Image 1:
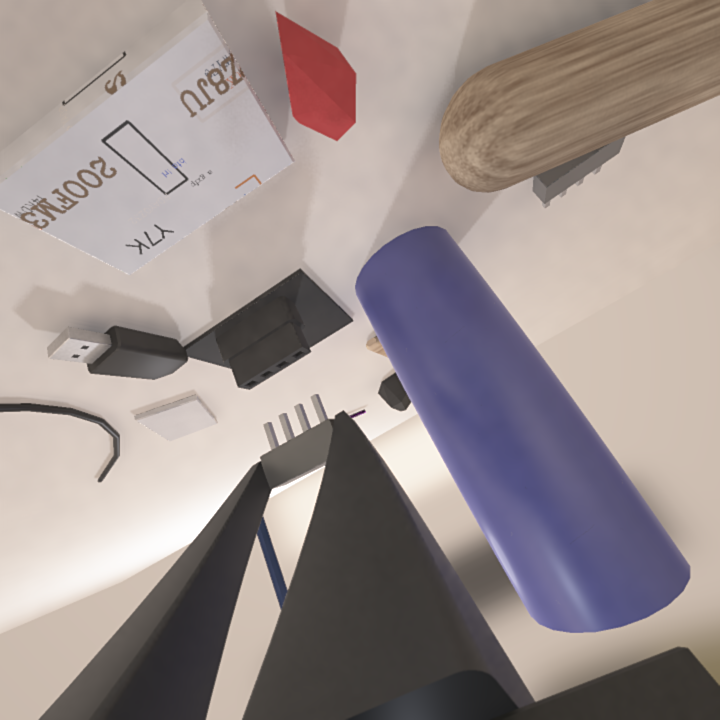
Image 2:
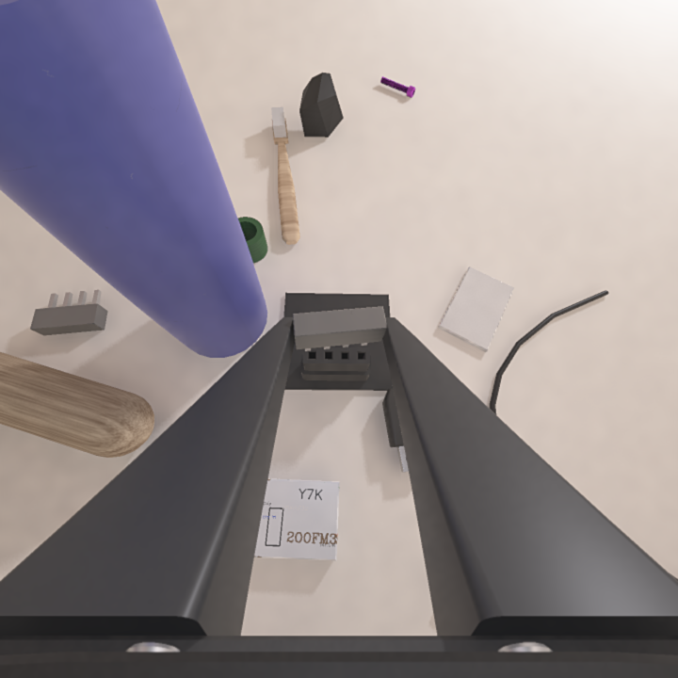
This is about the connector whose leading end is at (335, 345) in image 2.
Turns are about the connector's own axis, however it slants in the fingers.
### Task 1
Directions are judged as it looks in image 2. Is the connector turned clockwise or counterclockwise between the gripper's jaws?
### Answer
Counterclockwise
